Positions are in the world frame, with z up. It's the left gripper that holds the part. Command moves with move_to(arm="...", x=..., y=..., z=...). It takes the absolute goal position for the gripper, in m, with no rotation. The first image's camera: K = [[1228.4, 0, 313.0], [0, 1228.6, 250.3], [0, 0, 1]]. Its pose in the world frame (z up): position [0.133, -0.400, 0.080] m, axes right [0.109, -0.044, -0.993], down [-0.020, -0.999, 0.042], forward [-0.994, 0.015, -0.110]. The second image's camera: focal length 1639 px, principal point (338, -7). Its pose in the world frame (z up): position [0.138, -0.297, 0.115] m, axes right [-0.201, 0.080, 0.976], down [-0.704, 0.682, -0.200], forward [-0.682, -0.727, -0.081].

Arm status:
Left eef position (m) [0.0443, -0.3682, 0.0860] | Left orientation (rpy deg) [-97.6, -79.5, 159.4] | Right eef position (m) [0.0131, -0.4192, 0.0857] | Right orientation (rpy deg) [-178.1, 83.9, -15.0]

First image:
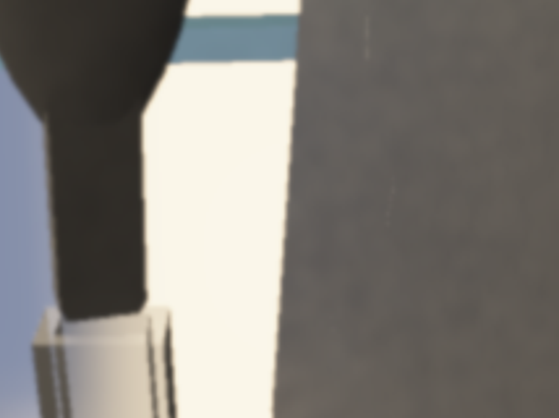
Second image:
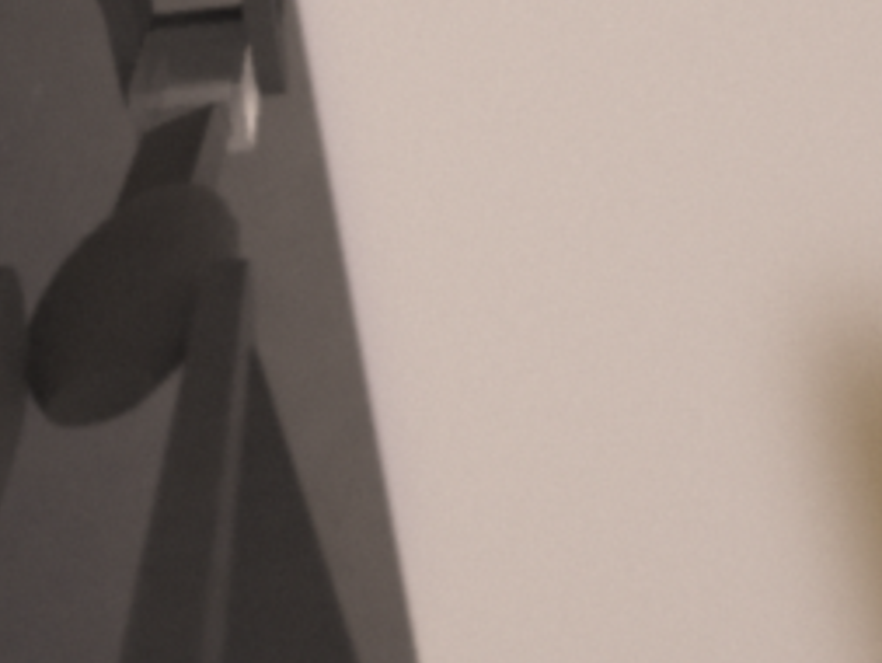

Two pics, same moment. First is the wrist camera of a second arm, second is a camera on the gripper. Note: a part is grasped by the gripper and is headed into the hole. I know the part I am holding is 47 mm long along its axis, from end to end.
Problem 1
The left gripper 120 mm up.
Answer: move_to(arm="left", x=0.0443, y=-0.3682, z=0.2060)
